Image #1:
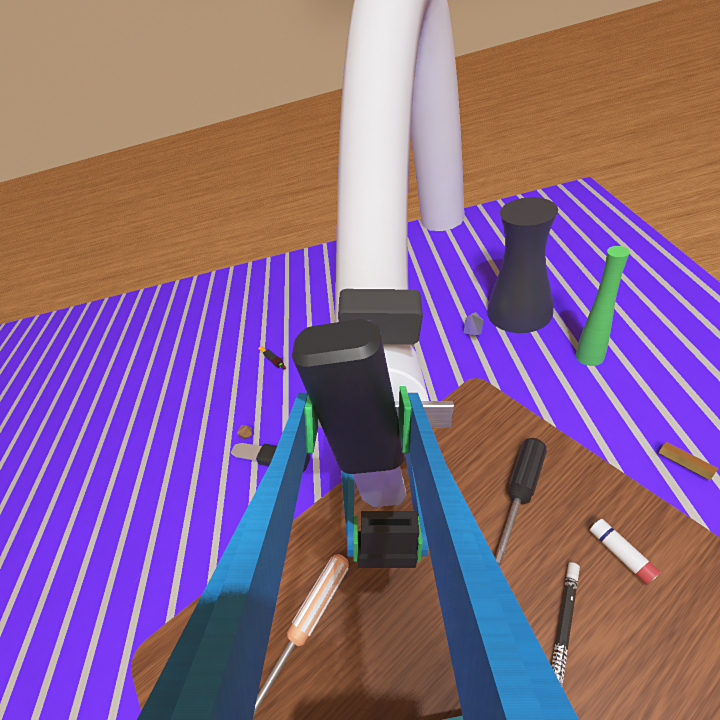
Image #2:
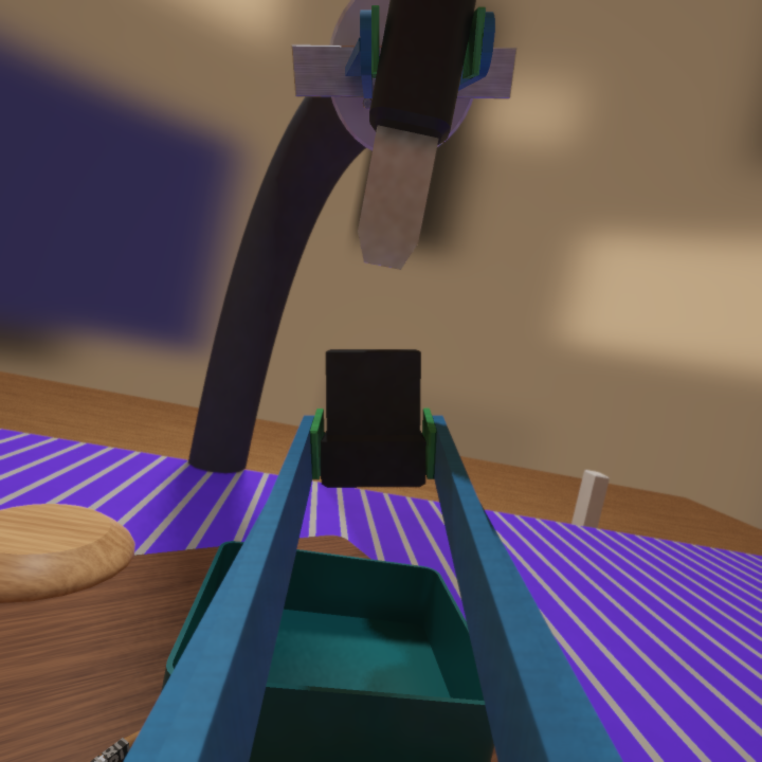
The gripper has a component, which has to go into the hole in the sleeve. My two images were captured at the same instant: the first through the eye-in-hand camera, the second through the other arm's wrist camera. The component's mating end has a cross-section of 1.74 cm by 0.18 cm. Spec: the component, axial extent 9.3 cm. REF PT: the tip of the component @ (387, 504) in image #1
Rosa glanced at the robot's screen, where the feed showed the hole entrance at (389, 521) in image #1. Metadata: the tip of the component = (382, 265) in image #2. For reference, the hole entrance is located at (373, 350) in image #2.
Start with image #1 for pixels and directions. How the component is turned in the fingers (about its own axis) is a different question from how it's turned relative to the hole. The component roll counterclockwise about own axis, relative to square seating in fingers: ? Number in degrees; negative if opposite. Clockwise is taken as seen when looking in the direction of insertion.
0
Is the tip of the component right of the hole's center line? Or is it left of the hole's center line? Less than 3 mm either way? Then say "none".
none
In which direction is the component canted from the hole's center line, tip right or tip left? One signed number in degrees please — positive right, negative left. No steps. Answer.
11
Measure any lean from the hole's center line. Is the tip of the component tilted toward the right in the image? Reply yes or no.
yes
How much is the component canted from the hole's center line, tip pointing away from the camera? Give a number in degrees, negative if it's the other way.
3
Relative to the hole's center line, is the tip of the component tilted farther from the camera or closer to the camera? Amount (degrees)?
3° farther
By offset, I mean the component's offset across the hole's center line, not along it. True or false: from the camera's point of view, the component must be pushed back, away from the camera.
True
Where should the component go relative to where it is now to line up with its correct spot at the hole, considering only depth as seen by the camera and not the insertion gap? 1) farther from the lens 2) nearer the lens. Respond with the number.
1
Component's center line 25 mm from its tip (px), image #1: (377, 473)
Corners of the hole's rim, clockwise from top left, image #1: (369, 518), (409, 518), (410, 524), (369, 524)
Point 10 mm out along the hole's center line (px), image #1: (391, 510)
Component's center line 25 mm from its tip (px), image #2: (399, 177)
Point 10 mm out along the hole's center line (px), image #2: (373, 314)
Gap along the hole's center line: 23.8 mm
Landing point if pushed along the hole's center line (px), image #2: (382, 349)
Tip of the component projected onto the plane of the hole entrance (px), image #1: (384, 530)
